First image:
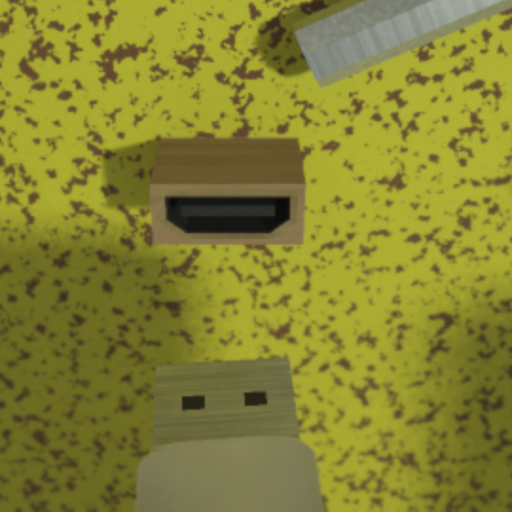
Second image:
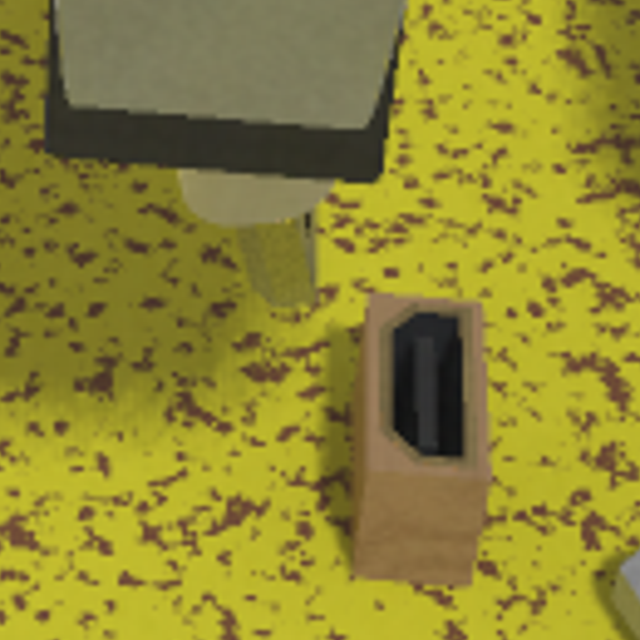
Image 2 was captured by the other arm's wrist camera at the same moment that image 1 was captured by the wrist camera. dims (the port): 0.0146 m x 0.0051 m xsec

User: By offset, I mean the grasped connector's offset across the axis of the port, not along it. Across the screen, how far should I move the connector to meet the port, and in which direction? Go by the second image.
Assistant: 11.2 mm to the right

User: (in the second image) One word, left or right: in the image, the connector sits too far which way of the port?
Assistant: left

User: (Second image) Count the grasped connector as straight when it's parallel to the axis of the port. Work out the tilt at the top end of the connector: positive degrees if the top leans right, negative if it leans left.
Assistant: -14°

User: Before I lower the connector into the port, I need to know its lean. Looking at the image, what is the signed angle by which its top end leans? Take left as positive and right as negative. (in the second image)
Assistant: 14°

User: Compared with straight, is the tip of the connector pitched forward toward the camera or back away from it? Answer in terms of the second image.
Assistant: The tip is pitched back away from the camera.

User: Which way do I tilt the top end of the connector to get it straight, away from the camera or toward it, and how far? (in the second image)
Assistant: Away from the camera, 5 degrees
